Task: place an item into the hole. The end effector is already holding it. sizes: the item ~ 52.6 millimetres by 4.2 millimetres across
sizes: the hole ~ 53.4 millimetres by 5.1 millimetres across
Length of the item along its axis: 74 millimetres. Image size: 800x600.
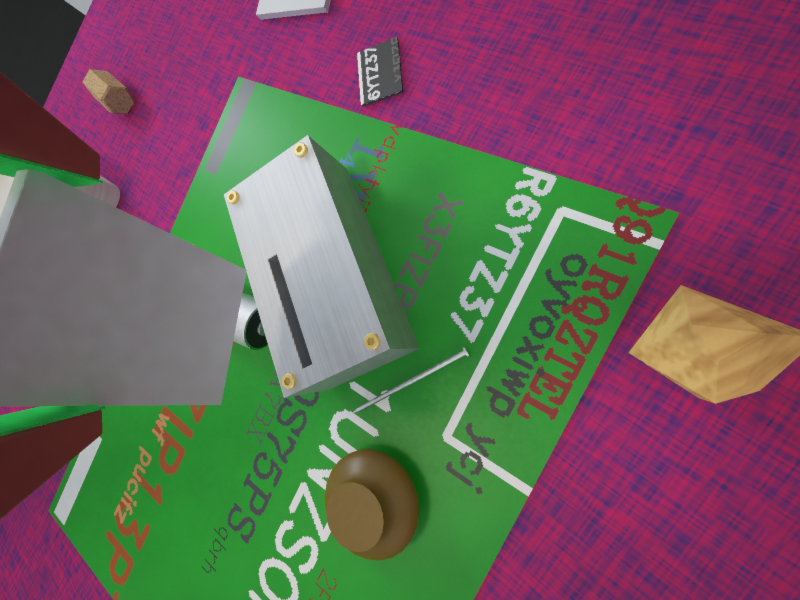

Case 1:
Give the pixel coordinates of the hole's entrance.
x=289, y=309
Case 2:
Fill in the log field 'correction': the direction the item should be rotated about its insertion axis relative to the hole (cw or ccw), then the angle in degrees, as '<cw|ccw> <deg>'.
ccw 26
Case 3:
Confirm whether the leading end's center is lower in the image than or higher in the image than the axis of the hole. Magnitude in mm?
Lower, 12.4 mm
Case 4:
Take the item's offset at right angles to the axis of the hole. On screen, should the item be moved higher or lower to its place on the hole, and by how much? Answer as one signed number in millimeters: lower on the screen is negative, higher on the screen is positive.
+12.4 mm
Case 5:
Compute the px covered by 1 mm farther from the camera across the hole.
1.9
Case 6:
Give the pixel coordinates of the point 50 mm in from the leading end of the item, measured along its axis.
x=99, y=304
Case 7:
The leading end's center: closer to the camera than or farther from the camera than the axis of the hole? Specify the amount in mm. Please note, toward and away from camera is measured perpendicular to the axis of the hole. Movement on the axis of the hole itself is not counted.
Farther, 8.3 mm
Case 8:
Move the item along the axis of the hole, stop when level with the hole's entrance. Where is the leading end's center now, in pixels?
x=270, y=336
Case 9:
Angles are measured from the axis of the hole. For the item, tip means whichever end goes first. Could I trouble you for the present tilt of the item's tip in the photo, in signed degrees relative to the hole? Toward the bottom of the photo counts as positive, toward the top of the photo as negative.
+8°
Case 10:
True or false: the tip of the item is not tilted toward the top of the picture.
True
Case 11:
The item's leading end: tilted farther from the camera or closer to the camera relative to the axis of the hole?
Farther
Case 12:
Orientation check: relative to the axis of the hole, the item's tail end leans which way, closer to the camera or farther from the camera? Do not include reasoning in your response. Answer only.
Closer
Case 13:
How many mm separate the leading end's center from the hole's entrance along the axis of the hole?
23.0 mm
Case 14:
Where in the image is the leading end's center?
x=230, y=334
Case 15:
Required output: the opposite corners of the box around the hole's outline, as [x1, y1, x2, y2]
[268, 254, 312, 368]
